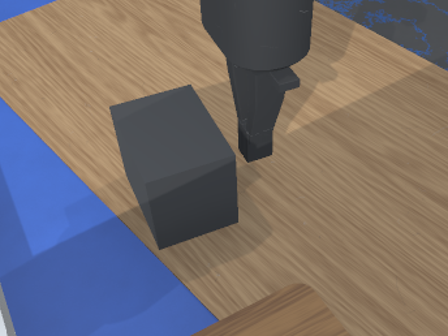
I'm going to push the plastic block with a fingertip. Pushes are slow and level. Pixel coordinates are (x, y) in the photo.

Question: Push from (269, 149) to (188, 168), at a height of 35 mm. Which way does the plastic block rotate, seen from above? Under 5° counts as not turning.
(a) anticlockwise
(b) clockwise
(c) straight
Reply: b
